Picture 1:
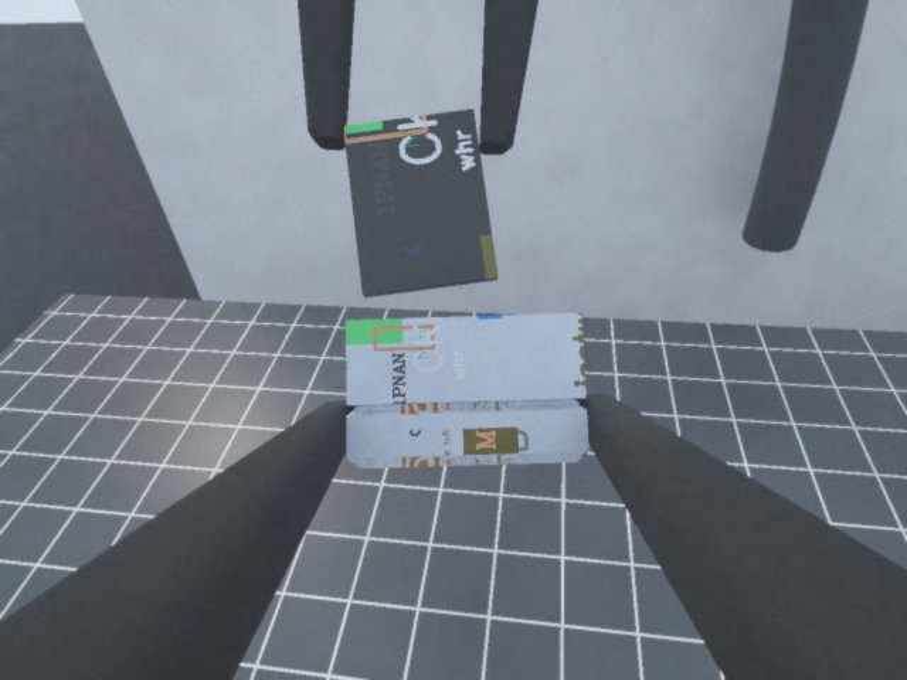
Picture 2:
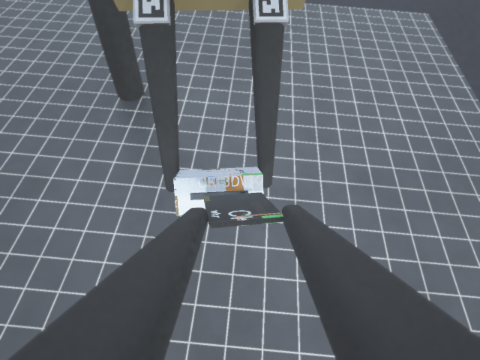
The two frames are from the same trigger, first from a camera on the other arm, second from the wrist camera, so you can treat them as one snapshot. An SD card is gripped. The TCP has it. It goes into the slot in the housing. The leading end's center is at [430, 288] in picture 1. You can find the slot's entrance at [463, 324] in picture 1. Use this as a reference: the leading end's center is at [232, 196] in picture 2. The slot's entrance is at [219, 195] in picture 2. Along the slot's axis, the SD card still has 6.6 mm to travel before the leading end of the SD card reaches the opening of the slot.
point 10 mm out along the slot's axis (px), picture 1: [462, 269]
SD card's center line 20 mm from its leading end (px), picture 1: [416, 181]
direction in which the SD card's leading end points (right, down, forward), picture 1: [0.13, 0.98, -0.13]
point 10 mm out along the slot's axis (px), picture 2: [219, 201]
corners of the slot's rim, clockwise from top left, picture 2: [190, 192], [248, 190], [248, 197], [190, 200]
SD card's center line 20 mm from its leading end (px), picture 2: [241, 210]
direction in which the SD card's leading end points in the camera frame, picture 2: [-0.17, -0.22, 0.96]
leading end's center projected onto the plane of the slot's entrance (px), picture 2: [232, 192]
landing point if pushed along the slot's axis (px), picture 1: [431, 324]

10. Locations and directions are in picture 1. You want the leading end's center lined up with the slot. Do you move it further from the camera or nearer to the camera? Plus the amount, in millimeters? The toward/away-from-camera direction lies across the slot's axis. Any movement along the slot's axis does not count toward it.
0.7 mm further

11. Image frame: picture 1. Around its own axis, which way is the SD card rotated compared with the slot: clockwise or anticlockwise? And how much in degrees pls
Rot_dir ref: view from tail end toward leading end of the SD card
0.0°

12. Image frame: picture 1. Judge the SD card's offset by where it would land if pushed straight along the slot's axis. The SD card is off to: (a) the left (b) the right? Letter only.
a

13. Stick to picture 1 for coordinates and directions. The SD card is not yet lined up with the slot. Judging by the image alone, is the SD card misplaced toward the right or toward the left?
Toward the left

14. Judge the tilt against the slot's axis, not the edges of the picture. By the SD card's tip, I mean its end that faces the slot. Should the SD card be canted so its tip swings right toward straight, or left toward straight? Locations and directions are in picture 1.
Left
